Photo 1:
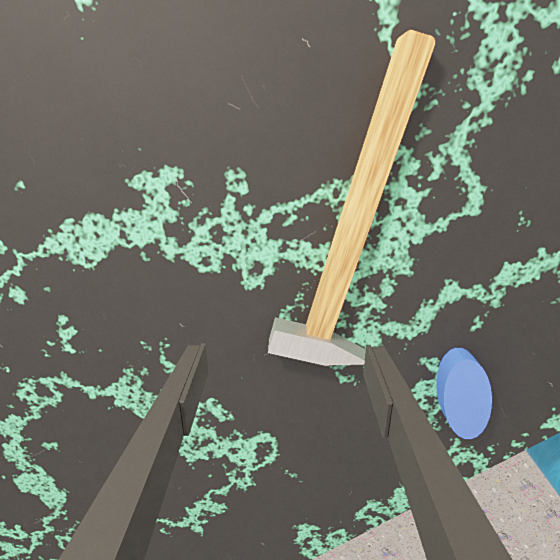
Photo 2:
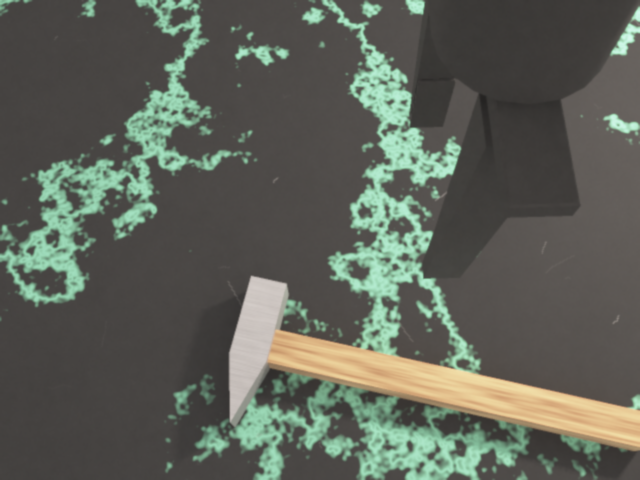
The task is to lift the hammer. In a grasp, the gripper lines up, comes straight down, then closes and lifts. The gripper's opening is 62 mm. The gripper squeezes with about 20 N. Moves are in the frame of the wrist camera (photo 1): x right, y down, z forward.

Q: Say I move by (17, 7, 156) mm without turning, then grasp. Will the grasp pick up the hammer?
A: No

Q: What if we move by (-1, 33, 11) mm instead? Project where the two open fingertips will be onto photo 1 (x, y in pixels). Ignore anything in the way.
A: (209, 430) and (355, 432)

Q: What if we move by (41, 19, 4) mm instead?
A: (310, 402) and (463, 403)

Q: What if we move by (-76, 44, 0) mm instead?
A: (16, 469) and (172, 471)

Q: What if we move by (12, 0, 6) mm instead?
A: (239, 354) and (390, 355)

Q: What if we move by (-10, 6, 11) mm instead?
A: (189, 368) and (335, 368)

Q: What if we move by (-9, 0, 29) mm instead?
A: (200, 345) and (331, 346)

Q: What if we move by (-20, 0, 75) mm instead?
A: (198, 332) and (302, 332)

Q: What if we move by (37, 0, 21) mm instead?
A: (297, 348) and (435, 349)
